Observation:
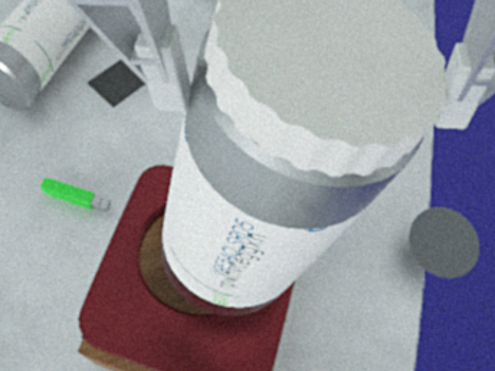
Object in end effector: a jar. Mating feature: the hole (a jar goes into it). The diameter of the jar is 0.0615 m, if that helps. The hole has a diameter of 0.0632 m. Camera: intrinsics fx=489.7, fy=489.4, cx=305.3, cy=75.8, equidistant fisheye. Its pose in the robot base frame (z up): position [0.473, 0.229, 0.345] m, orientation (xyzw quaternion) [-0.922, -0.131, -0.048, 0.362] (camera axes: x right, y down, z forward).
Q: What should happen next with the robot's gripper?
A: Tilt the jar's rear end 7° left, pivoting on its bottom. Shift the jar 12.9 mm left and 6.4 mm away from the camera. Then guide it straight in.
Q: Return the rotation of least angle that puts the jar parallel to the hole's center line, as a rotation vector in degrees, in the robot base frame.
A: [2, -7, 0]
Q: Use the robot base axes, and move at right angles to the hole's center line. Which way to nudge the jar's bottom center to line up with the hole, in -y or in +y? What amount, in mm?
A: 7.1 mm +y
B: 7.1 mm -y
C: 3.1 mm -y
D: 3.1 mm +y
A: D
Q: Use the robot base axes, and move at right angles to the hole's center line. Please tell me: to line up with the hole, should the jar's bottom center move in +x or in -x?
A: -x
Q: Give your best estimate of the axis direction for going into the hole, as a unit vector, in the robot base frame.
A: [0.00, 0.00, -1.00]
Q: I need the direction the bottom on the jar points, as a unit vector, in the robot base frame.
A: [-0.13, -0.03, -0.99]
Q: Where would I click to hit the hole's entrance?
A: (200, 253)
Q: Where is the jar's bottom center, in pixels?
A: (226, 252)
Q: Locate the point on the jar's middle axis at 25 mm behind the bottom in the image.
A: (237, 233)
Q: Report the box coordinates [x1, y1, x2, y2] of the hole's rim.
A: [138, 198, 261, 312]
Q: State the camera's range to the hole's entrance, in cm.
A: 25.4 cm
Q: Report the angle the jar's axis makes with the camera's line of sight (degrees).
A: 22
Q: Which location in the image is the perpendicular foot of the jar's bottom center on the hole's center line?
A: (200, 238)
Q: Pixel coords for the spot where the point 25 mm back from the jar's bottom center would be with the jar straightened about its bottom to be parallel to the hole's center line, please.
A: (229, 232)
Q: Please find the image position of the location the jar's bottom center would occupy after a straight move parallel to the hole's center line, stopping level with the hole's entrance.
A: (225, 266)
